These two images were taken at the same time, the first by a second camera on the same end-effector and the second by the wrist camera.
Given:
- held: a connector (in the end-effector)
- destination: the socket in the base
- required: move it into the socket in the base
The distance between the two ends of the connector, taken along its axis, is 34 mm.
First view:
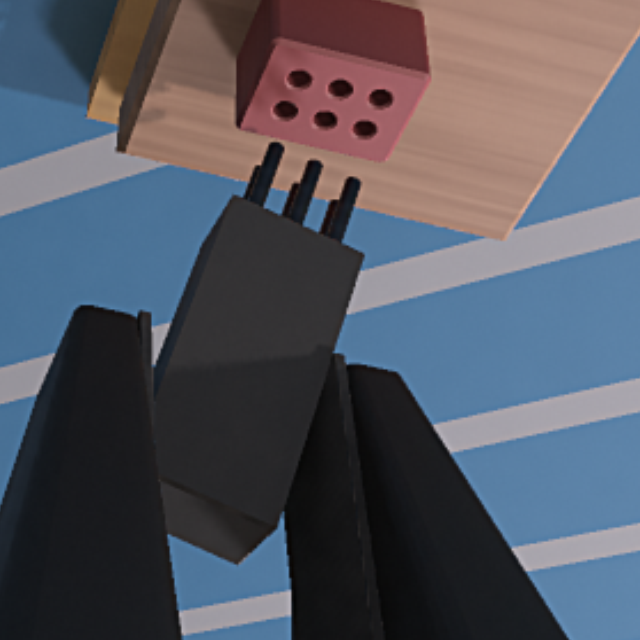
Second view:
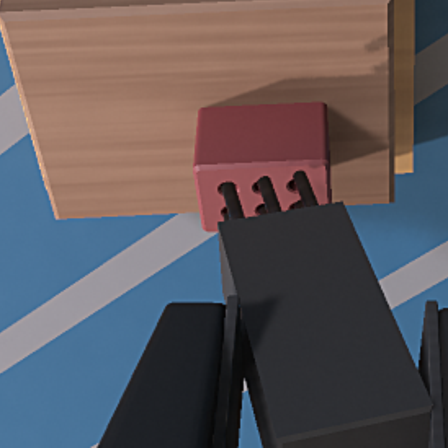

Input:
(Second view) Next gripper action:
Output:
Tilt the connector's rear end 12° to the left and 13° further from the camera, pivoting on its tip. Turn it 3° anticlockwise, as seen from its rear end. Move the connector 4.8 mm further from the camera. Then slide it straight in.

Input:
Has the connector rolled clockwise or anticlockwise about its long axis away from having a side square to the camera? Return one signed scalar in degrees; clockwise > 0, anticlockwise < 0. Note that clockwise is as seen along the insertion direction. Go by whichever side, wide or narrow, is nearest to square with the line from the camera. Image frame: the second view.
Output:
13
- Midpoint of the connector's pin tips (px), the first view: (307, 176)
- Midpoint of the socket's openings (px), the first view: (331, 105)
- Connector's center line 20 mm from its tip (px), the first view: (239, 367)
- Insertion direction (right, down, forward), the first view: [0.08, -0.75, 0.65]
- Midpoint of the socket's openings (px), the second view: (264, 199)
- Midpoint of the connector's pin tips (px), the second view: (265, 196)
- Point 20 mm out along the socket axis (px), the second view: (260, 368)
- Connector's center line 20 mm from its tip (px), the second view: (313, 335)
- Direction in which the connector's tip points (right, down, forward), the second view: [-0.26, -0.43, 0.86]
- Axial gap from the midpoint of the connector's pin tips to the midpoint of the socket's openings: 3.9 mm
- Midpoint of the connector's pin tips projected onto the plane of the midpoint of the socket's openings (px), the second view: (265, 167)
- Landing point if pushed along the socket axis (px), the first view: (306, 145)

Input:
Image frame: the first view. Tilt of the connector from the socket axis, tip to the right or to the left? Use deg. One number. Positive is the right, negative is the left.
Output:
17

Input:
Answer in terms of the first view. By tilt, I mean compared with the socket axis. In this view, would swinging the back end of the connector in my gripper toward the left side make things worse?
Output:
Yes
